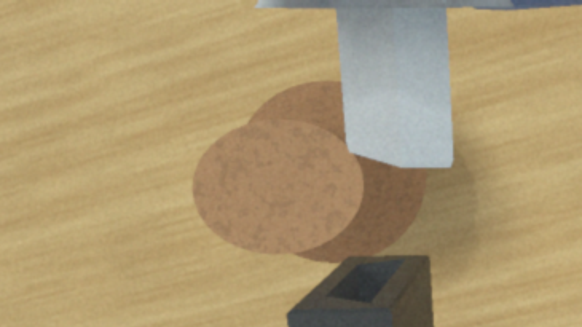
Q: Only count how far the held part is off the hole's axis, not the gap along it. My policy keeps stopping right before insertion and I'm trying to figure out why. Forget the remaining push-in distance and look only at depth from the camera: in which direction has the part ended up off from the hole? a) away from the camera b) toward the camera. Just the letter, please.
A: a

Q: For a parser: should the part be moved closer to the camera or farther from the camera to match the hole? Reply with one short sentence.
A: It should be moved closer to the camera.

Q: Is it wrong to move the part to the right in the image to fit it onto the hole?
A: Yes

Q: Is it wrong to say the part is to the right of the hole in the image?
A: No

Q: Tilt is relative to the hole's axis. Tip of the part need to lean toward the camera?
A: Yes

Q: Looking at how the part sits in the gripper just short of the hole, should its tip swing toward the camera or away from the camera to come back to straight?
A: Its tip should swing 2° toward the camera.
